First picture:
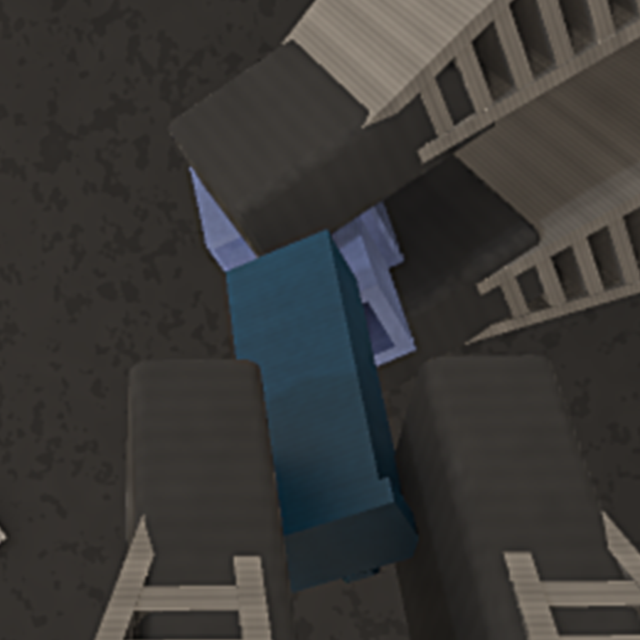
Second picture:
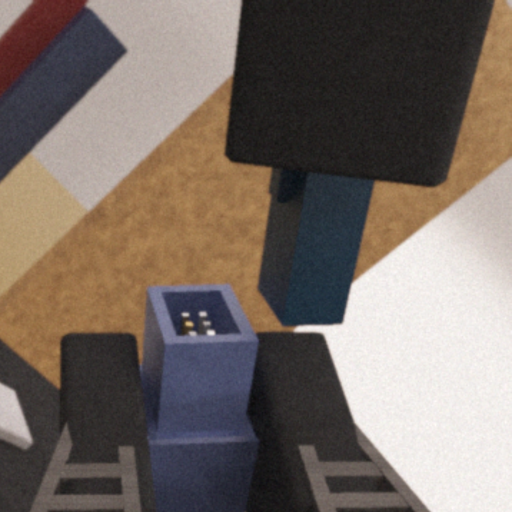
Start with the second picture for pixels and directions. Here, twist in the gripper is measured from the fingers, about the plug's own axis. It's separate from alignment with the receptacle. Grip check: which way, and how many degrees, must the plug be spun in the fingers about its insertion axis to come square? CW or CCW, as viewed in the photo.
CW 30°

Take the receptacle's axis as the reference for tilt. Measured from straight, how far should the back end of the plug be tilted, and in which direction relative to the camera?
4°, toward the camera

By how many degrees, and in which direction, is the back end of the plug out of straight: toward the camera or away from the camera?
4°, away from the camera

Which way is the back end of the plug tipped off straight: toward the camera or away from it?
The back end is tipped away from the camera.

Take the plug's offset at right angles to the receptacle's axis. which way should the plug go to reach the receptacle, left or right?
left
